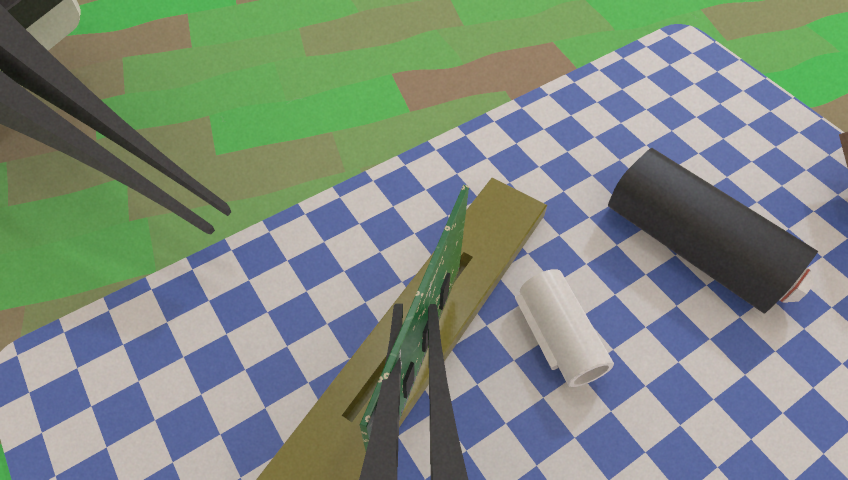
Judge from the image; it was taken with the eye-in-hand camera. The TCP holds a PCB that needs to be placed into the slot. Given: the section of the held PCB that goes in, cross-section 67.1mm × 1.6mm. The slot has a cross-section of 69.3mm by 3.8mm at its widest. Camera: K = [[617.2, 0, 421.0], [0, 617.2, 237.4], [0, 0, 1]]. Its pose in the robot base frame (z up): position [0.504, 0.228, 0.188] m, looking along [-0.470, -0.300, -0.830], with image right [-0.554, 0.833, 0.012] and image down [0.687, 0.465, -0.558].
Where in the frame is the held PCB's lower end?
(419, 363)

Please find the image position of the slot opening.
(412, 329)

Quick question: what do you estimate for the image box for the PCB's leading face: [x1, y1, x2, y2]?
[373, 273, 457, 473]

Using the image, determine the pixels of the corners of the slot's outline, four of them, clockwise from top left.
(463, 251), (473, 256), (351, 422), (341, 415)

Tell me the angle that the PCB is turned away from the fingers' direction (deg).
64

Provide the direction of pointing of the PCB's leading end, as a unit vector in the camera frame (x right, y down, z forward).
[-0.01, 0.56, 0.83]

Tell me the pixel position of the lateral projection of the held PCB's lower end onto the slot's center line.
(412, 313)

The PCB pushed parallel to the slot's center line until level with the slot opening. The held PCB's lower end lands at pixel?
(418, 378)

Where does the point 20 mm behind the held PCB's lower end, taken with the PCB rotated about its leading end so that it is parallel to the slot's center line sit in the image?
(419, 334)

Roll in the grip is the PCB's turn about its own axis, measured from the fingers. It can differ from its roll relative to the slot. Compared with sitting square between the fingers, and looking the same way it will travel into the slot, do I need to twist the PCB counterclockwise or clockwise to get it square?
counterclockwise

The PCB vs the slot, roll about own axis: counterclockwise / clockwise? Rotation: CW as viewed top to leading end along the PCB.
Counterclockwise

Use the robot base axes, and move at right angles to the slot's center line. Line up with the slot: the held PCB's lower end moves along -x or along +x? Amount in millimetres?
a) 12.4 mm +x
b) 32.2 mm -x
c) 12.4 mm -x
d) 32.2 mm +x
c

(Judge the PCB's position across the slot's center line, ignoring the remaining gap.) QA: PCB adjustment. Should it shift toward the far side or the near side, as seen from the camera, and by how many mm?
Far side, 16.3 mm

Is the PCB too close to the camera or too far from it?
Too close

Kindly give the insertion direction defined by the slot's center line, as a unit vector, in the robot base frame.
[0.00, 0.00, -1.00]

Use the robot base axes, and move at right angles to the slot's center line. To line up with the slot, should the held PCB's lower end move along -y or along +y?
-y

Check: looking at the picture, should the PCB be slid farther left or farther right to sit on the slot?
Farther left

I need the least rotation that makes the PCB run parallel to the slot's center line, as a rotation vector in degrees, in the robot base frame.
[0, 0, 0]

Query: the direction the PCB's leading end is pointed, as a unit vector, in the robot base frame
[0.00, 0.00, -1.00]
